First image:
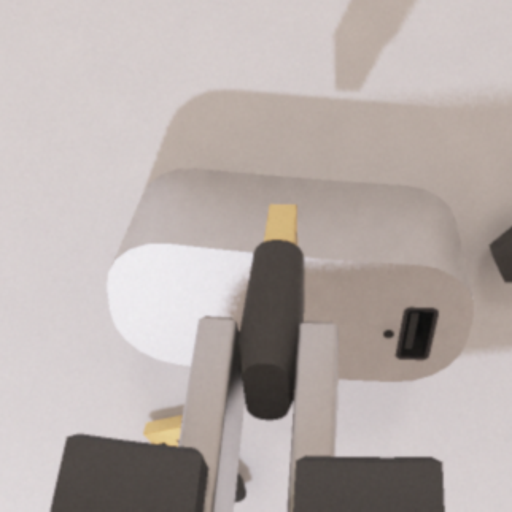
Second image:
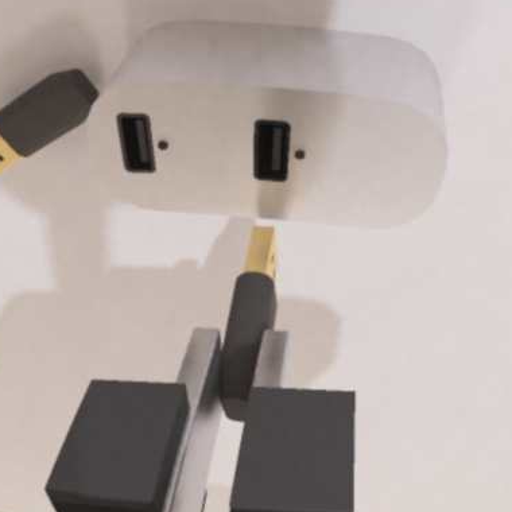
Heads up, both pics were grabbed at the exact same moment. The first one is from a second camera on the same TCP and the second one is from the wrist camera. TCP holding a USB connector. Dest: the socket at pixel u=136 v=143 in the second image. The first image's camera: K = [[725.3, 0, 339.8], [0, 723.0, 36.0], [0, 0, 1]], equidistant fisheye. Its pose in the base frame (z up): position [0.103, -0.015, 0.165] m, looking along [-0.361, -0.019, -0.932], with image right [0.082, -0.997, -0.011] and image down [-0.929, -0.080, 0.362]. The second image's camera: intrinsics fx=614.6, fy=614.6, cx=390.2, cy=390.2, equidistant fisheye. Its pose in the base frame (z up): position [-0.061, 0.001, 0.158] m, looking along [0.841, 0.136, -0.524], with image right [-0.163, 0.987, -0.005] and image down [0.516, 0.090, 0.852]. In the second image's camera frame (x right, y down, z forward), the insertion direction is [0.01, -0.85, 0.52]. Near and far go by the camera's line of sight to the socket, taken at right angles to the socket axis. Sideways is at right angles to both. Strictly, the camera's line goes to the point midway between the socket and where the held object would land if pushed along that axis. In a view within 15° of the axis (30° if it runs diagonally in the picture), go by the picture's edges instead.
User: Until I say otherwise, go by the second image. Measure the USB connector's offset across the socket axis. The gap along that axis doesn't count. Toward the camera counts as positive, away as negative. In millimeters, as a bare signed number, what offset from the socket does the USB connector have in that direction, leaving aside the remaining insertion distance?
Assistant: -14.5

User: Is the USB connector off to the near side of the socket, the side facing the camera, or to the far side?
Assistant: far

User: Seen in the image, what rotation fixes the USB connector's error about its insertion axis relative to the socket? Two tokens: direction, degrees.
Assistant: clockwise 4.0

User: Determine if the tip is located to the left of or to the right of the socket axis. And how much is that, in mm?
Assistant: 30.7 mm right

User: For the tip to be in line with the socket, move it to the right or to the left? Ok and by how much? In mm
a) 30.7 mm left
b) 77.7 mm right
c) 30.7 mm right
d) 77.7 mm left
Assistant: a

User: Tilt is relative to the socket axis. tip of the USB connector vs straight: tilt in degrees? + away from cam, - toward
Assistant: -5.3°

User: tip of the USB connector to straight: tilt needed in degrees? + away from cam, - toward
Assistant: +5.3°

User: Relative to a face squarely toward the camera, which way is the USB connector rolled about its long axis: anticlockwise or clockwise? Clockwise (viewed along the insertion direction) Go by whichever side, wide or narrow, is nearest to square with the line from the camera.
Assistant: anticlockwise
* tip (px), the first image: (284, 235)
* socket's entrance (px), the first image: (416, 334)
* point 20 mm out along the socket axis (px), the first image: (425, 416)
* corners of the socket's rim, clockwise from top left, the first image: (408, 310), (434, 311), (424, 357), (399, 356)
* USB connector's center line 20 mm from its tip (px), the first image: (275, 308)
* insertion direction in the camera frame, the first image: [0.01, -0.36, 0.93]
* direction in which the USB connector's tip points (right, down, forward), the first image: [-0.01, -0.28, 0.96]
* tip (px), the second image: (266, 244)
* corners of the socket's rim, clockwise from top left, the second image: (120, 116), (145, 117), (152, 170), (128, 169)
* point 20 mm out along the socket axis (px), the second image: (102, 216)
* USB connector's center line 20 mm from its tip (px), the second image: (251, 326)
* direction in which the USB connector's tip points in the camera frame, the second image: [0.03, -0.89, 0.45]
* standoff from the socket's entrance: 1.6 mm
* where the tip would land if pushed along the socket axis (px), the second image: (267, 239)
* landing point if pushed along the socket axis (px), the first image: (284, 229)

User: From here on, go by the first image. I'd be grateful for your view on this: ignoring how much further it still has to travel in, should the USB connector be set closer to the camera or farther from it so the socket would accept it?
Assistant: farther

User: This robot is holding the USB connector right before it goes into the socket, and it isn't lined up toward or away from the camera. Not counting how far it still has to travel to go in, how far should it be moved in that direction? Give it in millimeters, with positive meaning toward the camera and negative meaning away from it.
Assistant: -25.1 mm
